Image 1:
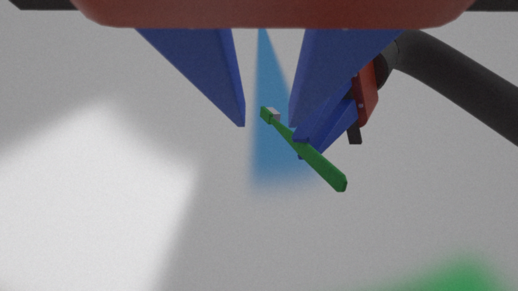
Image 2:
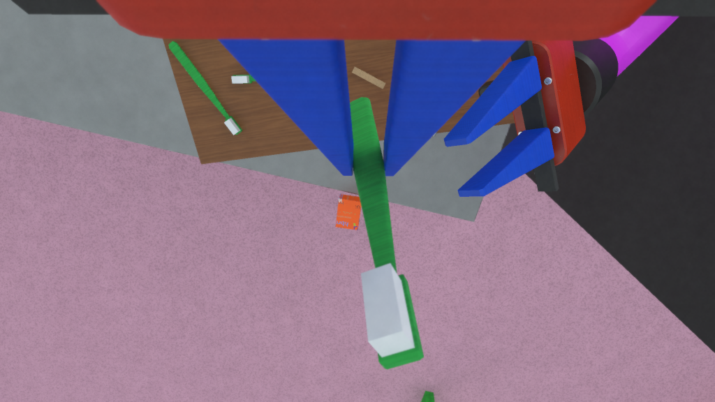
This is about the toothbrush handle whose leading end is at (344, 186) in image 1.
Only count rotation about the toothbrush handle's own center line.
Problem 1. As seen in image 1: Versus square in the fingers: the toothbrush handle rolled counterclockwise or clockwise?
clockwise

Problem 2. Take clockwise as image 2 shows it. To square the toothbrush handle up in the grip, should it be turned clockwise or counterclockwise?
clockwise

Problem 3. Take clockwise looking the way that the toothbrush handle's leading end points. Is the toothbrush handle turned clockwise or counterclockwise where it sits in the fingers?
counterclockwise

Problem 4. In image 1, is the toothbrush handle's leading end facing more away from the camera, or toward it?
toward

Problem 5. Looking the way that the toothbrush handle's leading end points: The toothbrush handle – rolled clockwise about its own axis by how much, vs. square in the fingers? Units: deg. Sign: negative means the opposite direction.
-24
